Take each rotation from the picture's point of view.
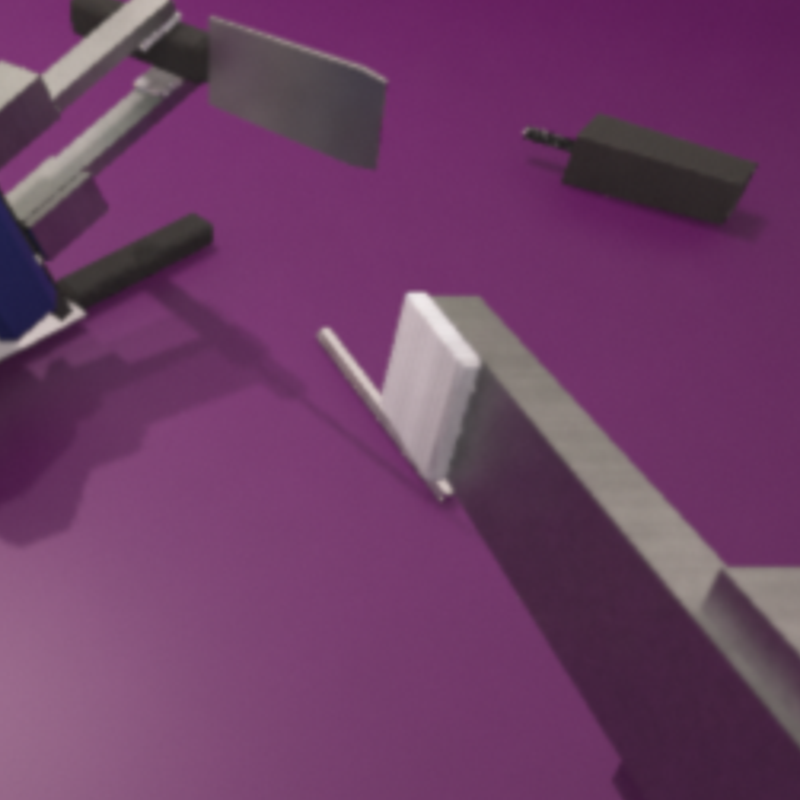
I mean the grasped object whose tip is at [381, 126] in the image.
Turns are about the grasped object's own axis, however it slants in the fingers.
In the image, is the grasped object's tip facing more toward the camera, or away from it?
toward
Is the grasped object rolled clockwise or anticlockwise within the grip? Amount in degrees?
20° clockwise
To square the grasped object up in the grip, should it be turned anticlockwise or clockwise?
anticlockwise
